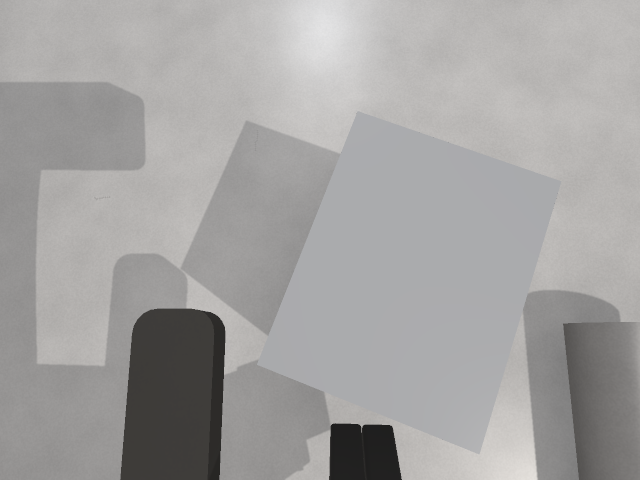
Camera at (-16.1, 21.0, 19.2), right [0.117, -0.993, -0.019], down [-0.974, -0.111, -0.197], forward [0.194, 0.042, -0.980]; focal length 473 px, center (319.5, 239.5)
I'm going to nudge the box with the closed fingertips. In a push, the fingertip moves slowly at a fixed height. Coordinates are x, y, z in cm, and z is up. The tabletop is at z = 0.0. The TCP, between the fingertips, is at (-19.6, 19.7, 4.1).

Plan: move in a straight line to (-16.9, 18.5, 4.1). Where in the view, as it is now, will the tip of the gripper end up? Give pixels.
(408, 370)

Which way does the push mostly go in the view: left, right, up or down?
up

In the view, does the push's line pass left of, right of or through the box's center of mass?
Right of it

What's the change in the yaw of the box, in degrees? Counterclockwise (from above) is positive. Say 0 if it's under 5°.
20

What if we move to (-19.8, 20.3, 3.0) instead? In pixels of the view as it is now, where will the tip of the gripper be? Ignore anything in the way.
(339, 454)

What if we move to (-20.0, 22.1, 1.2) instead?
(287, 442)
